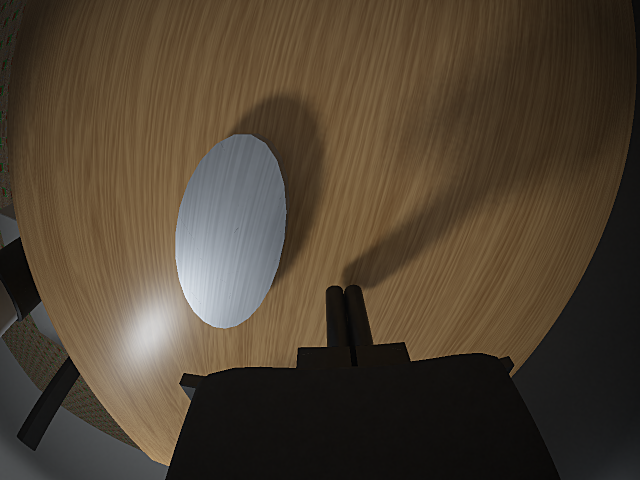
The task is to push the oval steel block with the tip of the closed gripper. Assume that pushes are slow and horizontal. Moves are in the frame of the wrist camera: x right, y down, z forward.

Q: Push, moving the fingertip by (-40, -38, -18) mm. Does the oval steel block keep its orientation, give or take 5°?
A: No.

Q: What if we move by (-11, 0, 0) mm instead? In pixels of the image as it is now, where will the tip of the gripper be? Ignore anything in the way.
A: (322, 296)
